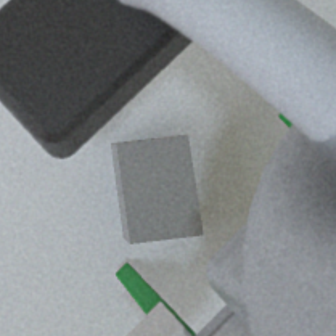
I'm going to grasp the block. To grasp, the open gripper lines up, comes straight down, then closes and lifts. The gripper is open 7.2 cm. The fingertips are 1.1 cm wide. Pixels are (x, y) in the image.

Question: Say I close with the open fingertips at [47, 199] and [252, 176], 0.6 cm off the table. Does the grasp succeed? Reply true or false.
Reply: true
